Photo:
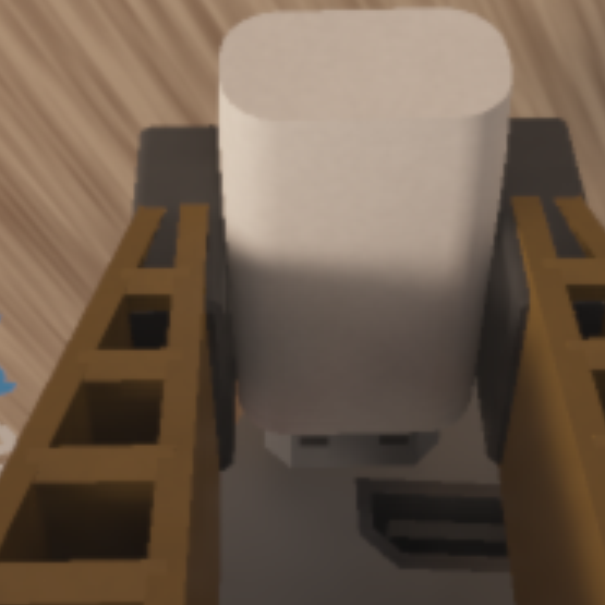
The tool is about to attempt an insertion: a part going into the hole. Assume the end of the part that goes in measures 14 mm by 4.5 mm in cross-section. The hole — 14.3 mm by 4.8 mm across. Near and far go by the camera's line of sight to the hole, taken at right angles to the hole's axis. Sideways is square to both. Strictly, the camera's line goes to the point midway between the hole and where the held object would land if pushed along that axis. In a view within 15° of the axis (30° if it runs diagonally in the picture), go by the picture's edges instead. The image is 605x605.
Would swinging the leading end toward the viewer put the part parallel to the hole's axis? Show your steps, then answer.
Leading end at x=351, y=440
30 mm back along its center line: x=359, y=206
If it were straight, that would be at x=415, y=186
The difference has a component of 34.3 px toward the viewer
At about 11.21 px/mm, that's 34.3 / 11.21 = 3.1 mm
Its tail end leans asin(3.1 / 30) = 6° that way, so its leading end points away from the viewer
=> yes

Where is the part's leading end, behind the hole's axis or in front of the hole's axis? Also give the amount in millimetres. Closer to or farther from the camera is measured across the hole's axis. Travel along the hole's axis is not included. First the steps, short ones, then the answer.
Leading end at x=351, y=440, hole at x=460, y=525
Gap along the axis ≈ 3.7 mm
Pushed straight in, it lands at x=345, y=466
Its miss has a component of 10.0 px away from the viewer
Scale that way ≈ 11.42 px/mm
Offset = 10.0 / 11.42 = 0.9 mm
=> behind, 0.9 mm

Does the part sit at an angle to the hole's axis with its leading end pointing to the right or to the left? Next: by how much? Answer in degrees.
right, 6 degrees

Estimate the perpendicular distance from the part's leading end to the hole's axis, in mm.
10.2 mm
